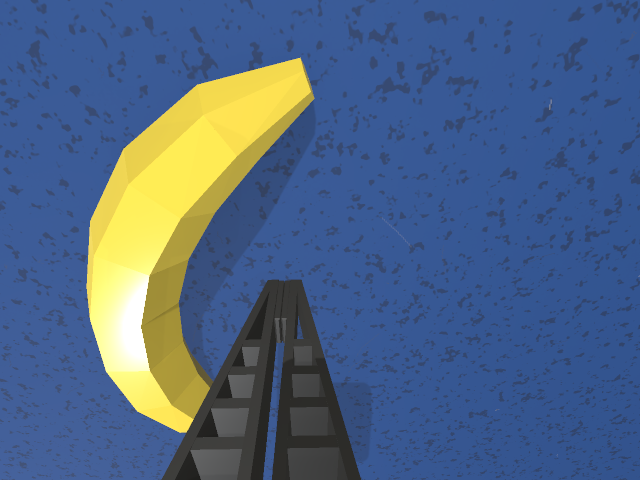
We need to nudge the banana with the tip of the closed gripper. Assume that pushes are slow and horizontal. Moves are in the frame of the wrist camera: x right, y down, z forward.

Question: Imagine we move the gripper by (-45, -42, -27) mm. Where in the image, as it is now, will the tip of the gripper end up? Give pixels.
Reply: (100, 146)

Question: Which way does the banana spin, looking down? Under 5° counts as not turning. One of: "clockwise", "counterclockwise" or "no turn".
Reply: counterclockwise
